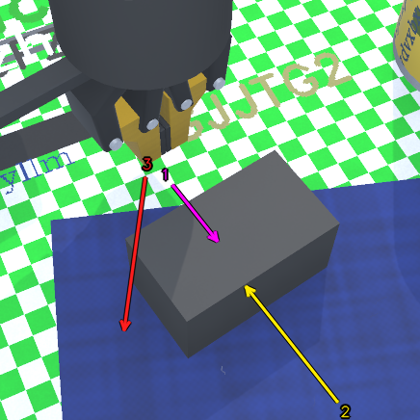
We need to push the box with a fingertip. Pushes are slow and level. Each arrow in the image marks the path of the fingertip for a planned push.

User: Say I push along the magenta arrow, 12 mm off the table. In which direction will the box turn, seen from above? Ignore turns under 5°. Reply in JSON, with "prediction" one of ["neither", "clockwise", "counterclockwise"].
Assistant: {"prediction": "neither"}

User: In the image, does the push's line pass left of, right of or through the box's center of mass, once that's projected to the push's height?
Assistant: Through it

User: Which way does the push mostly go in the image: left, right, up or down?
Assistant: down
